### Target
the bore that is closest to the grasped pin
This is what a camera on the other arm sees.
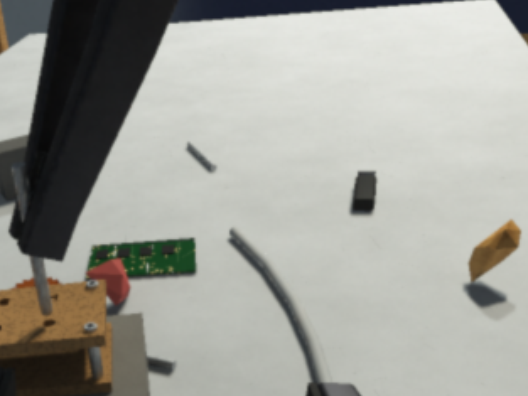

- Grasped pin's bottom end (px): [47, 315]
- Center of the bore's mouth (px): [49, 323]
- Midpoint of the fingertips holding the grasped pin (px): [35, 246]
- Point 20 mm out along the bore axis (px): [40, 279]
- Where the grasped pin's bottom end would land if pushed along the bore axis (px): [49, 322]
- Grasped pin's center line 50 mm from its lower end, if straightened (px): [24, 197]
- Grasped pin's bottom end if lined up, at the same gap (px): [47, 315]
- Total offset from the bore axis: 0.1 mm
